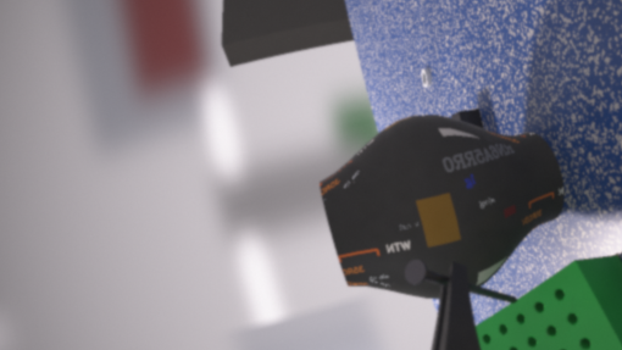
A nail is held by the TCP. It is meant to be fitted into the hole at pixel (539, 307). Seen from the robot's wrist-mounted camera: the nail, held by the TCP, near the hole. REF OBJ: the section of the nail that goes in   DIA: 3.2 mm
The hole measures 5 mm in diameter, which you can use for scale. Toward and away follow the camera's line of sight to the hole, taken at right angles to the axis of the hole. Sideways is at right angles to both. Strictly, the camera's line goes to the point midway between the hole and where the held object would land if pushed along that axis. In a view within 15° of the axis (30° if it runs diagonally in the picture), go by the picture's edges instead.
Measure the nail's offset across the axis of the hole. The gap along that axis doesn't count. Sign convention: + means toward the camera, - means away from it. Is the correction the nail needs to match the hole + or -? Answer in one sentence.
The correction is +.
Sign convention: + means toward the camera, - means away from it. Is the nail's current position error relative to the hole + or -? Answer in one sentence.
The error is -.
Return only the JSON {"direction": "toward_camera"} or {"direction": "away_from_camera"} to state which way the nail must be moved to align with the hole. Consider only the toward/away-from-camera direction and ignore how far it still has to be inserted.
{"direction": "toward_camera"}
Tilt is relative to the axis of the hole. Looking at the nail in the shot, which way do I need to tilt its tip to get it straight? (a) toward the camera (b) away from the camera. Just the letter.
a
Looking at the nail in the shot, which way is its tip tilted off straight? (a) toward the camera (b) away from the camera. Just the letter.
b
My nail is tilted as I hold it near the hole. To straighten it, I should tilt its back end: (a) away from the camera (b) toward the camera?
a
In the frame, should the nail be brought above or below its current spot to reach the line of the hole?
Below
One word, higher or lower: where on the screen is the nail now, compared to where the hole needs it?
higher
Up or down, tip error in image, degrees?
Down 9°
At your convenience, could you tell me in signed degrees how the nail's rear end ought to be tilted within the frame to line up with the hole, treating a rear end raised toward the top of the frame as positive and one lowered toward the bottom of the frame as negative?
-9°
